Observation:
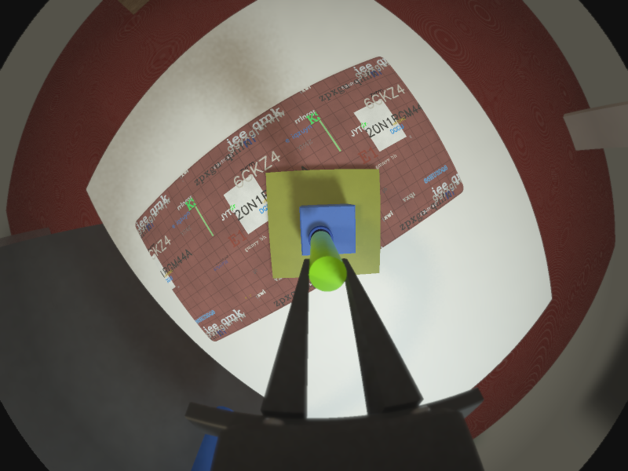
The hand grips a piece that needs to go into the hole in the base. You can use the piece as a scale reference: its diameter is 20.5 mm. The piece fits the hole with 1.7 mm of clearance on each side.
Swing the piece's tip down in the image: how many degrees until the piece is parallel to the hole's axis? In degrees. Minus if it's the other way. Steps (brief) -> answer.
Tip at [321, 241]
50 mm back along its center line: [323, 254]
If it were straight, that would be at [323, 254]
The difference has a component of 0.5 px up in the image
At about 1.3 px/mm, that's 0.5 / 1.3 = 0.4 mm
Its back end leans asin(0.4 / 50) = 0° that way
=> 0
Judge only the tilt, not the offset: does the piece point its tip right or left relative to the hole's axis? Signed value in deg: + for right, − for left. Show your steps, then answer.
Tip at [321, 241]
50 mm back along its center line: [323, 254]
If it were straight, that would be at [323, 254]
The difference has a component of 0.1 px left
At about 1.35 px/mm, that's 0.1 / 1.35 = 0.1 mm
Its back end leans asin(0.1 / 50) = 0° that way
=> 0
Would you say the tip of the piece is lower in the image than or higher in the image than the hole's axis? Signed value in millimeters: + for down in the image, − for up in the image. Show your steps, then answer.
Tip at [321, 241], hole at [320, 239]
Gap along the axis ≈ 42.2 mm
Pushed straight in, it lands at [319, 234]
Its miss has a component of 4.7 px up in the image
Scale that way ≈ 0.85 px/mm
Offset = 4.7 / 0.85 = 5.5 mm
=> -5.5
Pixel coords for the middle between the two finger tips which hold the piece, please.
[325, 260]
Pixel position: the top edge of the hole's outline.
[320, 229]
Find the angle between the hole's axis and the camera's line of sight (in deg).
11
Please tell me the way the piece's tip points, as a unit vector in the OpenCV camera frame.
[-0.01, -0.16, 0.99]
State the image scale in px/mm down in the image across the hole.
0.9
